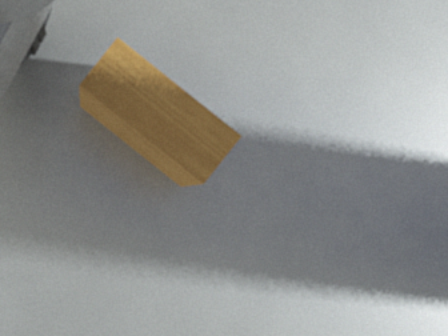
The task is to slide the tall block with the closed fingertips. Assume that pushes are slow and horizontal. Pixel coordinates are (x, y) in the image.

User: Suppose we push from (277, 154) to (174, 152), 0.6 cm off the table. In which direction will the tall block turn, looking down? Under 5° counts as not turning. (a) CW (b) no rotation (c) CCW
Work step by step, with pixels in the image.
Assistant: In the image, it goes mostly left.
The center of mass is at (152, 119). Projected to the push's height, it's at (146, 125).
The push's line passes below the center of mass.
Pushing left, below the center of mass, turns it clockwise.
Answer: a
